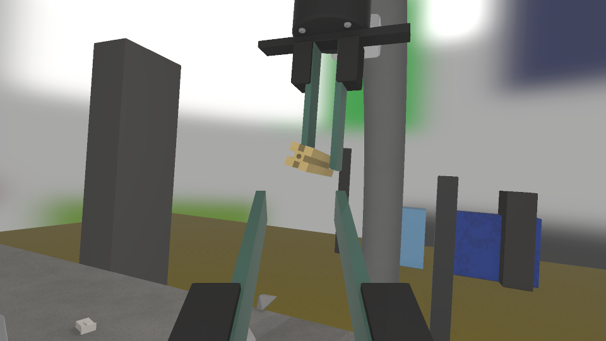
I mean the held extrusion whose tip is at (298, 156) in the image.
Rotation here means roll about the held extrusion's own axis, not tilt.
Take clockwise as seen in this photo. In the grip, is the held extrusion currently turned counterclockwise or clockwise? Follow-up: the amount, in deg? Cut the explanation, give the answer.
16° clockwise
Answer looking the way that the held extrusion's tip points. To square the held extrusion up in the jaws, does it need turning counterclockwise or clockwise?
clockwise
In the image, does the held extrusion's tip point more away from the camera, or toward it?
toward
